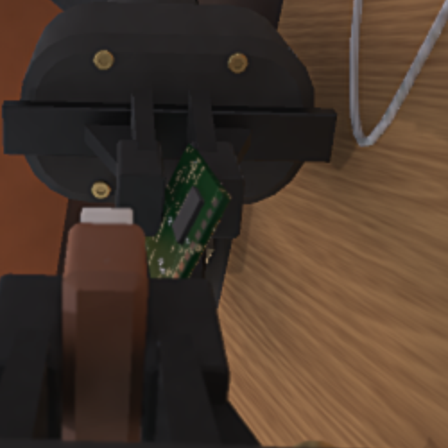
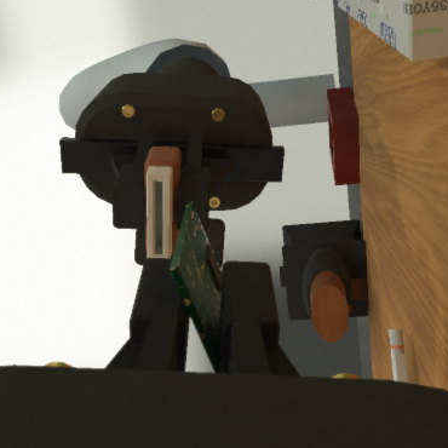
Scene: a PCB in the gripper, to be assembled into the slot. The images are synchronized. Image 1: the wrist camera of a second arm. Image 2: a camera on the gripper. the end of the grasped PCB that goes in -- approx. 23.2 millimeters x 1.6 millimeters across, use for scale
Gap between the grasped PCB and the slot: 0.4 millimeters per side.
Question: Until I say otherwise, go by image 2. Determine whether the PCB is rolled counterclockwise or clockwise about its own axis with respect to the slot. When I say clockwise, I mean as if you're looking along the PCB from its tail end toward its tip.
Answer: Counterclockwise
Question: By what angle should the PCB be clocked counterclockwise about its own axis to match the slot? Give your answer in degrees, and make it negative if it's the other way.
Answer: -24
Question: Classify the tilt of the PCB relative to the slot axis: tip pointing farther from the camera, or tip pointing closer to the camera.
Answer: Farther
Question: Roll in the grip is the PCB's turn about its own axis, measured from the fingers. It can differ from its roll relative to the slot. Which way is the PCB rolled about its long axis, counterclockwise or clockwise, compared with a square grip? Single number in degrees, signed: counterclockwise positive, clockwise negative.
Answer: 24
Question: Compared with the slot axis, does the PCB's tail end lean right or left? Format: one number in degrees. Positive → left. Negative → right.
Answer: 1
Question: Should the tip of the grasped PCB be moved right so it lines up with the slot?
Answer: No
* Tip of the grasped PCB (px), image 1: (193, 259)
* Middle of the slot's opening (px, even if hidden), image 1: (105, 294)
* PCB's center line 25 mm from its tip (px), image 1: (181, 224)
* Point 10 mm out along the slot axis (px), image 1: (105, 264)
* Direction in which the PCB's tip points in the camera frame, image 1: [-0.01, 0.26, -0.97]
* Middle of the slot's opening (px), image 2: (158, 219)
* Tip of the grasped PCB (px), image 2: (205, 239)
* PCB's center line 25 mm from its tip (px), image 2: (203, 266)
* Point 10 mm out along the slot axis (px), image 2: (155, 233)
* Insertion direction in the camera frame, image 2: [0.01, -0.43, 0.90]
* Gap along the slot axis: 12.0 mm
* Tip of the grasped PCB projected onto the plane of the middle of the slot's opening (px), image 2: (206, 222)
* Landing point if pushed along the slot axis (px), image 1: (200, 296)
